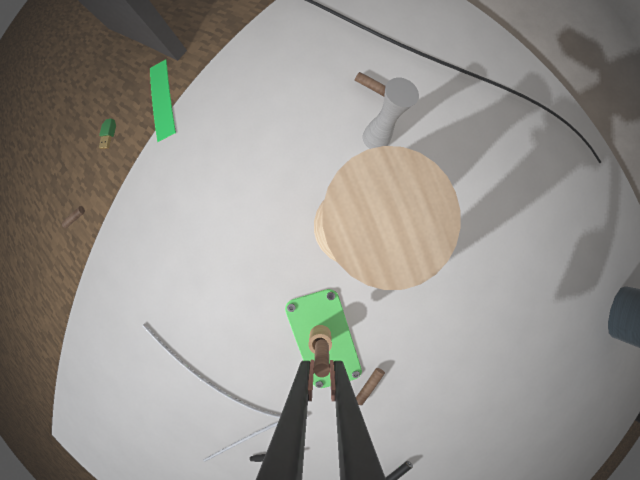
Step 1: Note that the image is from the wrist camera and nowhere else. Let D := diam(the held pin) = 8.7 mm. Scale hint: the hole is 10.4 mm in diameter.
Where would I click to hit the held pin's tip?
(322, 345)
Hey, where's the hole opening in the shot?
(320, 344)
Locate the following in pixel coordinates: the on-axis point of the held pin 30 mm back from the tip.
(321, 367)
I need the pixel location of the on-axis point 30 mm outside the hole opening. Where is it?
(319, 364)
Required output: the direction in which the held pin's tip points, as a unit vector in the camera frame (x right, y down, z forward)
[0.01, -0.03, 1.00]
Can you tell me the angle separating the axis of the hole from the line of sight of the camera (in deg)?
23.5°
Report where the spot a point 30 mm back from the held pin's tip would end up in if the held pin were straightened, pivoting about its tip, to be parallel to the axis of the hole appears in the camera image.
(321, 367)
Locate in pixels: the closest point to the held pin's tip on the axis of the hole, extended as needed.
(320, 350)
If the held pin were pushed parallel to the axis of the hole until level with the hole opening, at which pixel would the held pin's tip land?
(322, 339)
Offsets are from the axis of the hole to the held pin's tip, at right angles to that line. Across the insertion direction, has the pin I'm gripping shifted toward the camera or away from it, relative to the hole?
It has shifted toward the camera.
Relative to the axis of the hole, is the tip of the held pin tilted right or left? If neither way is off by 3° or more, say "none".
none
